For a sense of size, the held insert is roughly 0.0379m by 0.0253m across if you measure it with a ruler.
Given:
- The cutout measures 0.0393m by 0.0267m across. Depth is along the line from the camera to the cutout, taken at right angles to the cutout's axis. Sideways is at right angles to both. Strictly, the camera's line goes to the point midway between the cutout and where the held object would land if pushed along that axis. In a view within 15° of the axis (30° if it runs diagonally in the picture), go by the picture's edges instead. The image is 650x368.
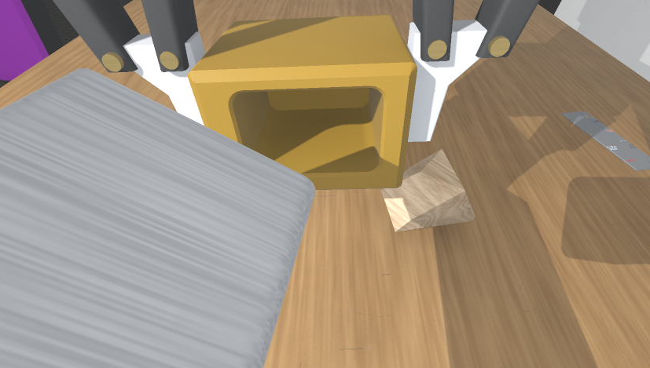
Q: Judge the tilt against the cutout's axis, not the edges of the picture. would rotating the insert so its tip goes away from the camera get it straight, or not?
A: yes
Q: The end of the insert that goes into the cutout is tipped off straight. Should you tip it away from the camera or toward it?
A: away
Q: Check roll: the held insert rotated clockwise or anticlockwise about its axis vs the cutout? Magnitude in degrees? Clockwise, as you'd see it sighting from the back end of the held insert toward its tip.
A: 30 degrees clockwise
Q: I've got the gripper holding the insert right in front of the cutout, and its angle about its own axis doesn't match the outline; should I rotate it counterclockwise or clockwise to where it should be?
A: Rotate it 30° counterclockwise.
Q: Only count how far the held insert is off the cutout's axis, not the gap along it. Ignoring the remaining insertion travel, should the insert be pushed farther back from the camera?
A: Yes.
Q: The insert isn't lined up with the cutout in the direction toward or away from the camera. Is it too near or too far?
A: Too near
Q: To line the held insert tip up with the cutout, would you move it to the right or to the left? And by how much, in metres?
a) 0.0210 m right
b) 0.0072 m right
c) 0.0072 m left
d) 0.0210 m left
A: a
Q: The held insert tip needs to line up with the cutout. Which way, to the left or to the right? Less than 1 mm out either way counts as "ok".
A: Right
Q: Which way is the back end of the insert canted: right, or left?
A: It's canted left.
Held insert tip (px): (191, 181)
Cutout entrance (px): (310, 137)
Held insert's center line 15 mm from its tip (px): (137, 252)
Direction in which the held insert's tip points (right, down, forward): [0.17, -0.66, 0.74]
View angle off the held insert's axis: 51 degrees
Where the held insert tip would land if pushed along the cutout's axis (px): (238, 92)
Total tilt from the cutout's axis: 9 degrees
